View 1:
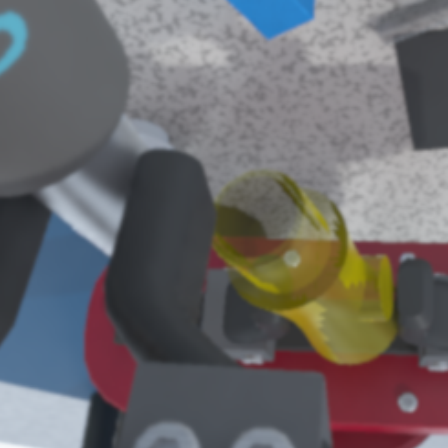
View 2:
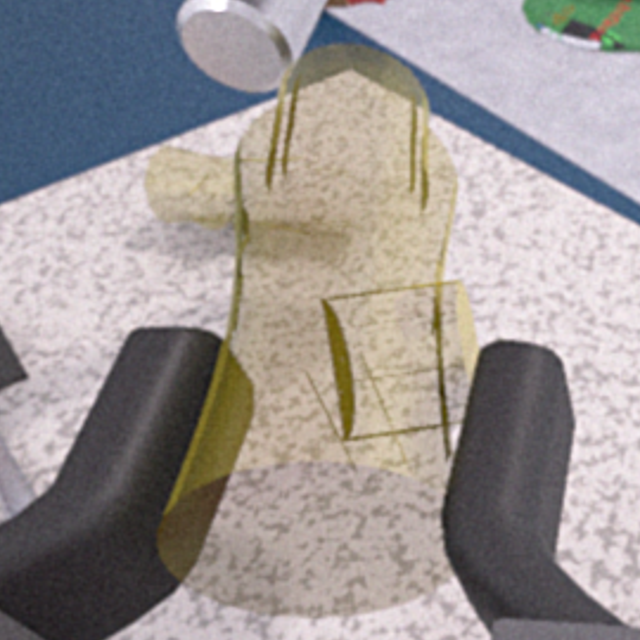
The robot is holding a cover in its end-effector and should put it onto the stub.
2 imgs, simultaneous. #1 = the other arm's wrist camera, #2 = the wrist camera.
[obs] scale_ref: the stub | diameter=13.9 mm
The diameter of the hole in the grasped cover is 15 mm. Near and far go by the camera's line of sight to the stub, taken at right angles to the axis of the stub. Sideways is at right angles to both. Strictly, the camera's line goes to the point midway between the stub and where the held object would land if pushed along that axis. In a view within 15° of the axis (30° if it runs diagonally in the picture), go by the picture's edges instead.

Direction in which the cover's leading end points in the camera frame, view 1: [-0.29, -0.41, -0.86]
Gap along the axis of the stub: 2.6 mm
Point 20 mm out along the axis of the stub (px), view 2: (171,162)
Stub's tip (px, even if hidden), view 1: (164,244)
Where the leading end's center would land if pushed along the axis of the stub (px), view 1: (253,211)
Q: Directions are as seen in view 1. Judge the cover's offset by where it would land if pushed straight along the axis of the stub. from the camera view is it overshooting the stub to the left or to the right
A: to the right
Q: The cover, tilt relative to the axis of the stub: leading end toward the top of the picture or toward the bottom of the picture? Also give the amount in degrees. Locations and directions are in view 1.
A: Up, 4.6 degrees
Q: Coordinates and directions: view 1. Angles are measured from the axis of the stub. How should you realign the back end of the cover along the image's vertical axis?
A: Tilt it up
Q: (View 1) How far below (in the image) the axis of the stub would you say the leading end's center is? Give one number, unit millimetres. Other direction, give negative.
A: -5.5
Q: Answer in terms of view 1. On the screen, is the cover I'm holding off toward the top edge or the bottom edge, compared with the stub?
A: top
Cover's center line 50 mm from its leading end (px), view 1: (336,297)
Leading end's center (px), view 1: (255,216)
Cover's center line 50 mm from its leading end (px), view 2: (331,421)
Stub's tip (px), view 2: (232,51)
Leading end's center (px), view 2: (355,107)
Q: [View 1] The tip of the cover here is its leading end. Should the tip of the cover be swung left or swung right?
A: It should be swung right.
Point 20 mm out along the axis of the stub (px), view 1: (191,273)
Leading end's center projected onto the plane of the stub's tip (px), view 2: (360,94)
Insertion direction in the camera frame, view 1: [-0.06, -0.35, -0.93]
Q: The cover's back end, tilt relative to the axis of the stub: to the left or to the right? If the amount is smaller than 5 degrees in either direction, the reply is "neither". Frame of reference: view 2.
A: Right
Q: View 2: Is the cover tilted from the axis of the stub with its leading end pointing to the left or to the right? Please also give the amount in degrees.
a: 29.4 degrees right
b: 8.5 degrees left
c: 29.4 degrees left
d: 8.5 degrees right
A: b
